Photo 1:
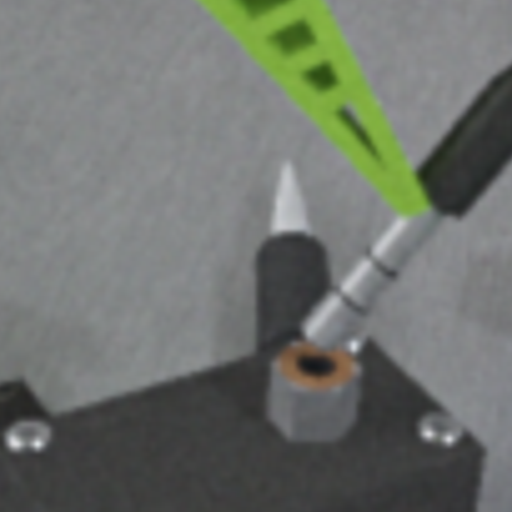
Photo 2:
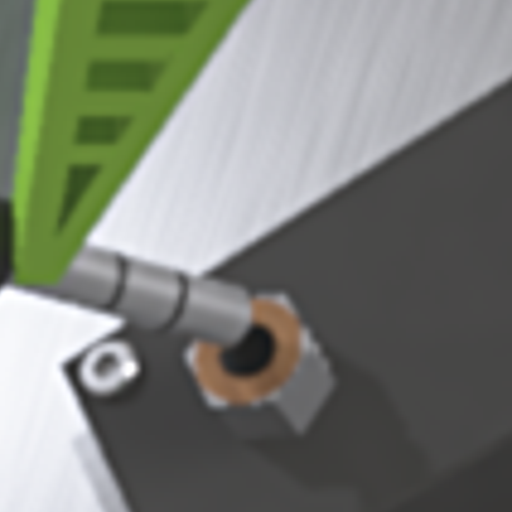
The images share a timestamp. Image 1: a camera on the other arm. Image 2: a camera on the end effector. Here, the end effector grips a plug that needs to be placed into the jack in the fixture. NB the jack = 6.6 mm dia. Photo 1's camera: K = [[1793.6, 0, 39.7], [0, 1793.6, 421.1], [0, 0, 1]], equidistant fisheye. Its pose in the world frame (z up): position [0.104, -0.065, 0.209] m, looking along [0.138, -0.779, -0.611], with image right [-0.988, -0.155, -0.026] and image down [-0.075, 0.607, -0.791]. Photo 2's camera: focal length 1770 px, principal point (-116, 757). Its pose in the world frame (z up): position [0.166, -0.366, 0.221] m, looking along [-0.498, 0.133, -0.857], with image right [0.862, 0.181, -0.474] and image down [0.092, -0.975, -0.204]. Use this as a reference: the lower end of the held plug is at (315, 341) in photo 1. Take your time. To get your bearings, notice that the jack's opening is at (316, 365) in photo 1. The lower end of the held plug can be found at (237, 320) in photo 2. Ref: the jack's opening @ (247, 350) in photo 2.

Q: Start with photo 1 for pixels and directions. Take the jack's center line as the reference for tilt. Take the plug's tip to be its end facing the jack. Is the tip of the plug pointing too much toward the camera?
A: Yes
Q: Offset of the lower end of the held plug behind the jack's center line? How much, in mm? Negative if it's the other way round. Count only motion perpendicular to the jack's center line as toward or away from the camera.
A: -1
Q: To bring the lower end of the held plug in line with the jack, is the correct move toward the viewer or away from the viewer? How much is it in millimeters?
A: 1 mm away
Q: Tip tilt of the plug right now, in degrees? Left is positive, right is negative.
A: +33°
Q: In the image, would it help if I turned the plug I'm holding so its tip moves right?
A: Yes
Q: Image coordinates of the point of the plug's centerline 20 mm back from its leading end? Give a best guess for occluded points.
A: (396, 246)
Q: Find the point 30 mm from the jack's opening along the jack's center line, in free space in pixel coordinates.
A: (329, 197)
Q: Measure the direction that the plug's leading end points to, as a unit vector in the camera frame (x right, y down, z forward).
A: [-0.53, 0.68, 0.50]
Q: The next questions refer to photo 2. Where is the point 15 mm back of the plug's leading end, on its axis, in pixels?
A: (121, 286)
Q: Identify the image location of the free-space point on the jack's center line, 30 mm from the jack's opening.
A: (152, 222)
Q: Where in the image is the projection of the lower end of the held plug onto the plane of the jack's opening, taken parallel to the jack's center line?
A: (252, 340)
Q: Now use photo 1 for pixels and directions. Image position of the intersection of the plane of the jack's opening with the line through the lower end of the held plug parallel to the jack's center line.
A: (313, 369)
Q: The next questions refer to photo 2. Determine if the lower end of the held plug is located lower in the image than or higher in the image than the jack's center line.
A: Higher
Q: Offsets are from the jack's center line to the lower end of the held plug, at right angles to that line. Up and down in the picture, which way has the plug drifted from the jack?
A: Up
